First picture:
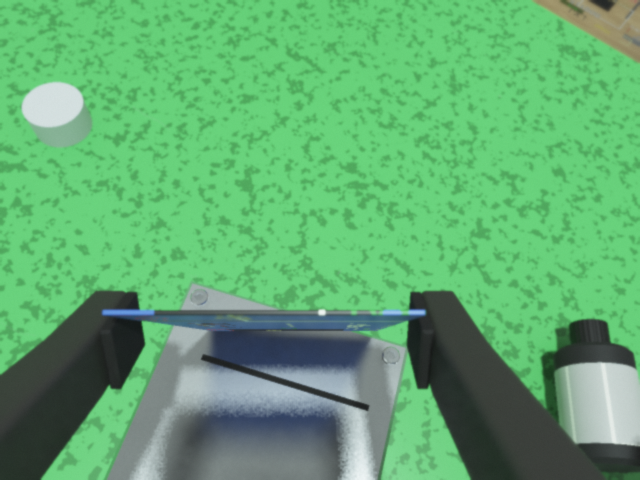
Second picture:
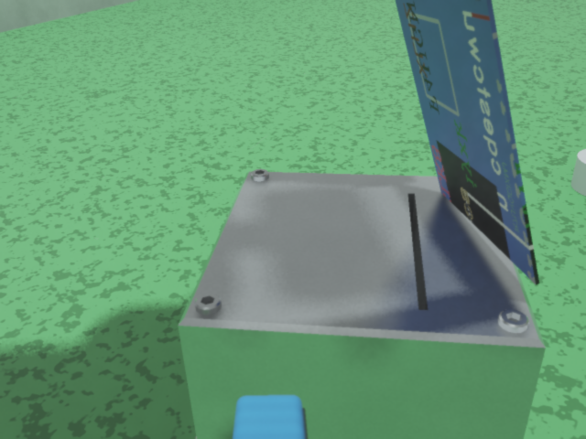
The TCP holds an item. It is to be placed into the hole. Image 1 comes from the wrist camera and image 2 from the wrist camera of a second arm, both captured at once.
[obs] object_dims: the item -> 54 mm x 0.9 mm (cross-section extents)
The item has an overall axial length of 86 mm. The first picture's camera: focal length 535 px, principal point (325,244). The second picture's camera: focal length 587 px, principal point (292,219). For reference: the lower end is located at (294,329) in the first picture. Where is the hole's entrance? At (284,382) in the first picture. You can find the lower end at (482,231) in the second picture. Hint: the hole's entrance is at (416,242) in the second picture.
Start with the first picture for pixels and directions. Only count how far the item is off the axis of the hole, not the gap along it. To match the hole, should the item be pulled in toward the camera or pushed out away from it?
Pulled in
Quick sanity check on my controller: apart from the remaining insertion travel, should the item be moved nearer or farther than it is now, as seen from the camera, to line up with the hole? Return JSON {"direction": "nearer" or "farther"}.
{"direction": "nearer"}
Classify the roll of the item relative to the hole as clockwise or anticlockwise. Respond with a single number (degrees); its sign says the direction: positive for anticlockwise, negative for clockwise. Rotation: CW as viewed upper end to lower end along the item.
17
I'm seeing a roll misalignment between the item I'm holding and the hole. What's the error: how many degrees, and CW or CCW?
17° CCW
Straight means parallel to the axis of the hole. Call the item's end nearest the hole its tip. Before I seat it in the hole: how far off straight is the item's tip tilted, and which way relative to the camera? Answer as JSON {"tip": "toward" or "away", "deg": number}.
{"tip": "away", "deg": 17}
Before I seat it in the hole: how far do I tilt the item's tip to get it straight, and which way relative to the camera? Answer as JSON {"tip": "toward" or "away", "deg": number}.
{"tip": "toward", "deg": 17}
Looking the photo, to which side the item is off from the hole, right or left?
Right
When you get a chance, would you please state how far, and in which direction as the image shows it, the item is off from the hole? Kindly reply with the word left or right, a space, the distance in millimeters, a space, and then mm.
right 0.8 mm
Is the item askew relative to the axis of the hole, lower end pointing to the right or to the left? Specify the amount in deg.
Right, 4°
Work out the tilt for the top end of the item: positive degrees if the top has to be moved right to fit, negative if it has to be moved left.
+4°
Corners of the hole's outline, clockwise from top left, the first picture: (203,354), (368,404), (367,411), (201,360)
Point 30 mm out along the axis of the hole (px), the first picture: (287,357)
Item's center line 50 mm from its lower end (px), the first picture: (281,322)
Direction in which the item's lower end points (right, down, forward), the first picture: [0.00, 0.19, 0.98]
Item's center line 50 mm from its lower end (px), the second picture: (441,39)
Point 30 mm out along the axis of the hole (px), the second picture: (425,132)
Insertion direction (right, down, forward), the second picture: [0.03, 0.87, 0.50]
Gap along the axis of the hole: 2.8 mm
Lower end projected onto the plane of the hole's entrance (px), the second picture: (481,240)
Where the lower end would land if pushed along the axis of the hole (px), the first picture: (293,332)
